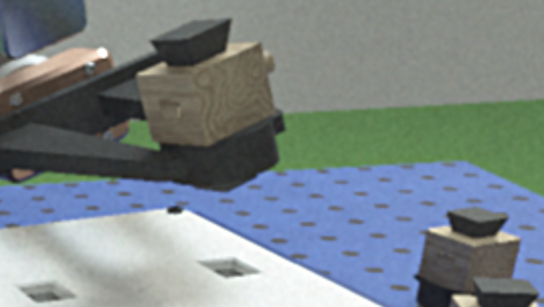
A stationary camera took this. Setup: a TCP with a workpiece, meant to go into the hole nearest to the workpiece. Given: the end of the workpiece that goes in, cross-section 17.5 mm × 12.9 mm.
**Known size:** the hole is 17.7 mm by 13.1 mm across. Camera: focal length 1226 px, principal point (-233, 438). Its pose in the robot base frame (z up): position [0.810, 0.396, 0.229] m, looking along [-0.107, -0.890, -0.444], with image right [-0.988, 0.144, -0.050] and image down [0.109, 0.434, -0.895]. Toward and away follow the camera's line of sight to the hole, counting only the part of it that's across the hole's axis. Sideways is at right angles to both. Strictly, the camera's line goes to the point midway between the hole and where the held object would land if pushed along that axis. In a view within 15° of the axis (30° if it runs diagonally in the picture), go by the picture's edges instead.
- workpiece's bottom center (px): (225, 183)
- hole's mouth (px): (229, 267)
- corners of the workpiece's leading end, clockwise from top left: (194, 189), (224, 174), (257, 178), (226, 193)
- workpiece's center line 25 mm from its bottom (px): (208, 111)
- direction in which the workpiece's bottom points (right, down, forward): [0.35, 0.86, 0.37]
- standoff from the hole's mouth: 3.0 cm
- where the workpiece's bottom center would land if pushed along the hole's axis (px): (215, 268)
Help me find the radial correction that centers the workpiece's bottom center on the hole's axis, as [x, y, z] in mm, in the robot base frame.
[-5.3, -0.3, 0.0]
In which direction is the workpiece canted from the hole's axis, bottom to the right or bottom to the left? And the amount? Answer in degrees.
18° right
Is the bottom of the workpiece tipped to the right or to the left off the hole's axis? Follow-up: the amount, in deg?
18° right
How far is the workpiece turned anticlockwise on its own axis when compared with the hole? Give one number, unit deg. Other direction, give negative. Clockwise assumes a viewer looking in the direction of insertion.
+6
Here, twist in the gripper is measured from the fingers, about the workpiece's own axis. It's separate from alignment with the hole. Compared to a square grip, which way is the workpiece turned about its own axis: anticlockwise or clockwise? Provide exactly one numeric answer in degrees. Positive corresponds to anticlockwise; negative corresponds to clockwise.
+6
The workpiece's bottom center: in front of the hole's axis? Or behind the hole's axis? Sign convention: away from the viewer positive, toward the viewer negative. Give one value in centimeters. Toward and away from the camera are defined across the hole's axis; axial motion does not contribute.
-0.3
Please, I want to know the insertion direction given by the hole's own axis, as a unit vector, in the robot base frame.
[0.00, 0.00, -1.00]
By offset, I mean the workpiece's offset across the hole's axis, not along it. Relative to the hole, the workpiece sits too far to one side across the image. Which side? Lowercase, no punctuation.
left
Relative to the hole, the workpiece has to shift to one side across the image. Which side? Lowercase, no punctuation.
right
